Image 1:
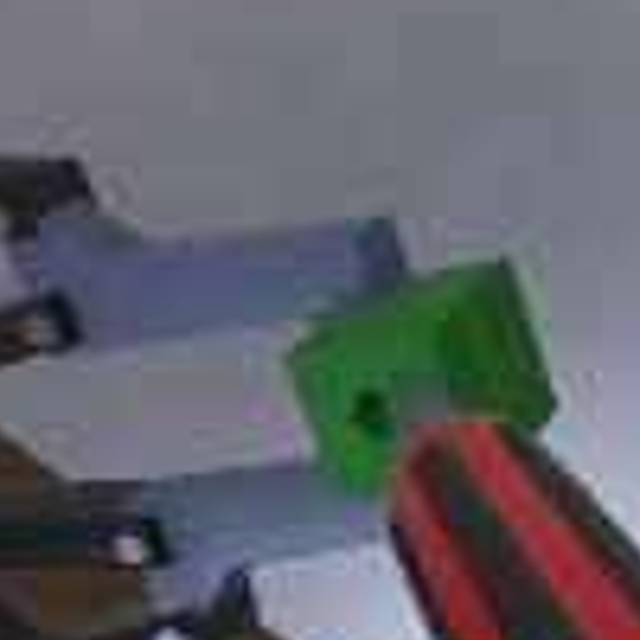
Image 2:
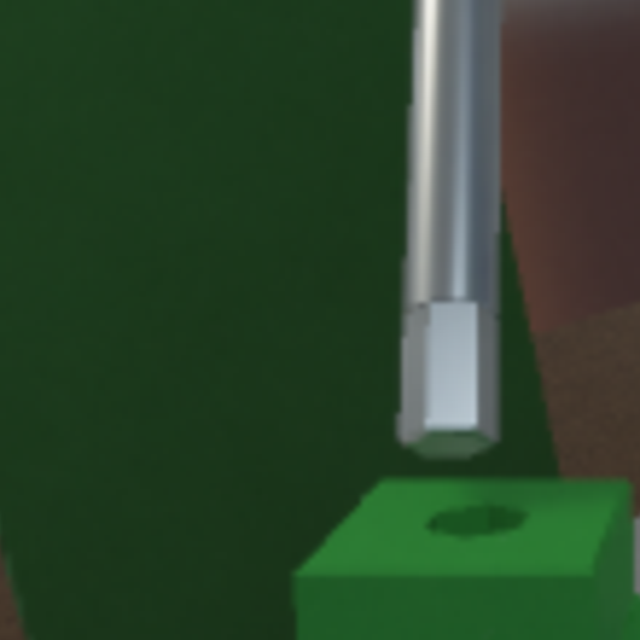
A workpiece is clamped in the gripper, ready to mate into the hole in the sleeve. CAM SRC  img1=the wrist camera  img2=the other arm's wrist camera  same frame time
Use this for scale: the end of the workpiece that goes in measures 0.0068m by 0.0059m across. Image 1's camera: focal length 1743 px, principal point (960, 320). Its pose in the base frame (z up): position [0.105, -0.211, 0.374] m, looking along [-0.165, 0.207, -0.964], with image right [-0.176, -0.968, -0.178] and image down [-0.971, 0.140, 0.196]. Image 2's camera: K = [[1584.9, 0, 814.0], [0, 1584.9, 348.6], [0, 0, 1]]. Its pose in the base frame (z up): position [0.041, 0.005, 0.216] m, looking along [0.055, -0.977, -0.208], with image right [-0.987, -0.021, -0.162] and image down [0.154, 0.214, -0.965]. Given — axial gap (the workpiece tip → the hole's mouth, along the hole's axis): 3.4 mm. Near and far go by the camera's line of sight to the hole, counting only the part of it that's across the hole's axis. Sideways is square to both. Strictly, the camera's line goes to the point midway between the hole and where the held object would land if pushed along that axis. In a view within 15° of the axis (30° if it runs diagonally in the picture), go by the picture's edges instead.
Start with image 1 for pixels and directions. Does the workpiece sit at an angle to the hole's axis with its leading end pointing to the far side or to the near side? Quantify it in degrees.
far side, 32 degrees
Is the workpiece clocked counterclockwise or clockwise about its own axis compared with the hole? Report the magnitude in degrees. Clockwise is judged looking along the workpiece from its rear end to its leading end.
Can't tell exactly from this view: probably between 38 degrees clockwise and 6 degrees clockwise. I'd look again from closer, or from another side.
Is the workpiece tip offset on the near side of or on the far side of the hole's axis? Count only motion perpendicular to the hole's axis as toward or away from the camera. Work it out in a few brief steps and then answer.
Image 1: leading end at (407, 393), hole at (379, 416)
Image 2: leading end at (447, 446), hole at (477, 520)
Let g be the gap along the axis, d the offset away from image 1's camera, and s the offset downward in image 1
s ≈ 0.2 mm
In image 1 it looks -4.0 mm out along the axis: 0.58 g + 0.81 d = -4.0
In image 2 it looks 5.4 mm out along the axis: 0.95 g - 0.29 d + 0.08 s = 5.4
Solving: g = 3.4 mm, d = -7.4 mm
Answer: near side
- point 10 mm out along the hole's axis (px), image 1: (340, 450)
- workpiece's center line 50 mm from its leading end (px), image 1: (472, 492)
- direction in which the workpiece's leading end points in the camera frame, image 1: [-0.41, -0.14, 0.90]
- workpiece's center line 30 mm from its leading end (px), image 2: (457, 85)
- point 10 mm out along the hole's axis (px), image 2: (470, 377)
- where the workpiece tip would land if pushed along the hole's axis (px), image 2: (450, 492)
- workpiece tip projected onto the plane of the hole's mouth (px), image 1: (419, 382)
